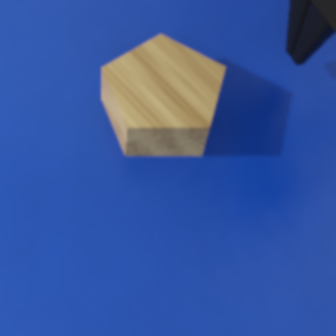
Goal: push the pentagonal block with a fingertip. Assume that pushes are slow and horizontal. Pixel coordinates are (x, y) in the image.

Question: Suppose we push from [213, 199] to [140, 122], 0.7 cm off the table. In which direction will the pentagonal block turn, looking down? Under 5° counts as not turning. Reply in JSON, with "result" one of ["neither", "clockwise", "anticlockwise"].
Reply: {"result": "clockwise"}
